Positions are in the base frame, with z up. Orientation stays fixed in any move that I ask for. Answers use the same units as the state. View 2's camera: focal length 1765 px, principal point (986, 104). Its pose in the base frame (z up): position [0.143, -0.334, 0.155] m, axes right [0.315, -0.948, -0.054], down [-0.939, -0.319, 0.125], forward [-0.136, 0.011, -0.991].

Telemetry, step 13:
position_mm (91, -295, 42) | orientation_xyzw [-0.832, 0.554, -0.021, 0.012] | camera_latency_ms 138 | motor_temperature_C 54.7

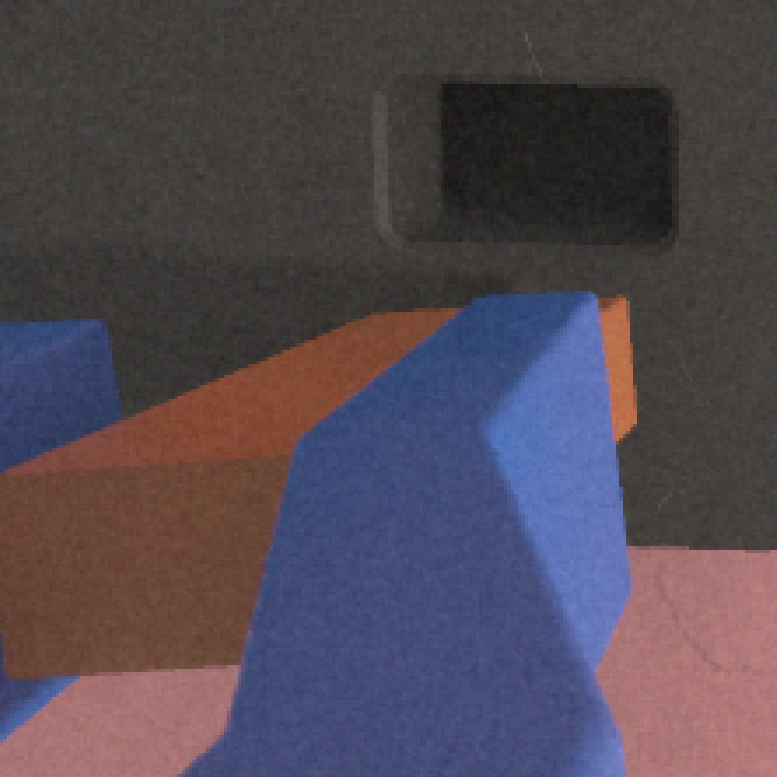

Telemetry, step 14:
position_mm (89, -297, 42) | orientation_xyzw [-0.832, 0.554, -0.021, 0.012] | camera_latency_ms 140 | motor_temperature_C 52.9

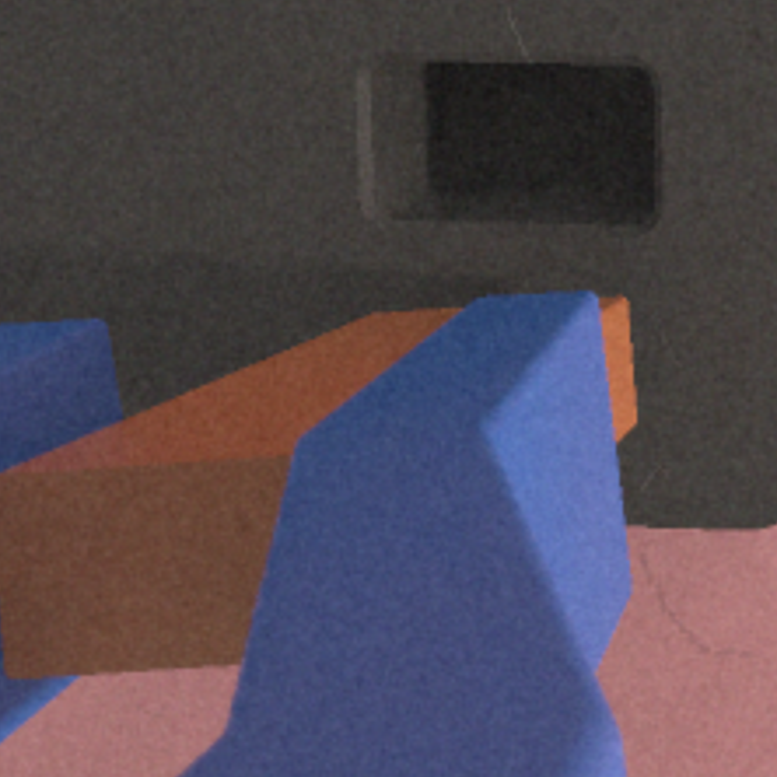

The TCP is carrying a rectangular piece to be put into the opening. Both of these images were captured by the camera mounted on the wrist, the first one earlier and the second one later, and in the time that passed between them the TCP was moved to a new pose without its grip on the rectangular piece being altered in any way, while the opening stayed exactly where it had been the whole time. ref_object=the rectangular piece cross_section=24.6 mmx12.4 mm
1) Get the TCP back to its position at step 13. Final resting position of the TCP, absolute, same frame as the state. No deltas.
(91, -295, 42)
